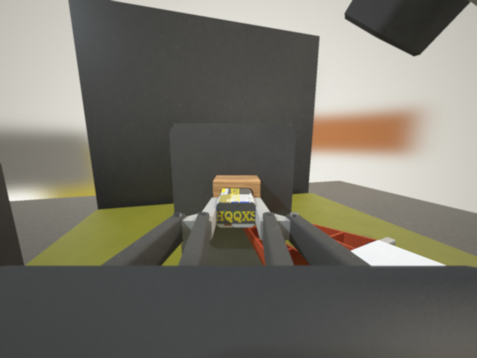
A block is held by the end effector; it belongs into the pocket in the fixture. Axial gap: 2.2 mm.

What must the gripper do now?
Move the block 1.8 mm to the far side. Then slide it straight in.
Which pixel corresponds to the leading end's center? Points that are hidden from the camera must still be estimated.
(236, 198)
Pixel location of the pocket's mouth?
(236, 199)
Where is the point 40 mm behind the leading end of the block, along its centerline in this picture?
(235, 214)
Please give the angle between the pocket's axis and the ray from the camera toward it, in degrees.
17°
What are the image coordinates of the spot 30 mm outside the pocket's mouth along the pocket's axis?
(236, 211)
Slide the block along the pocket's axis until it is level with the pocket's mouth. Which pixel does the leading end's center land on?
(236, 197)
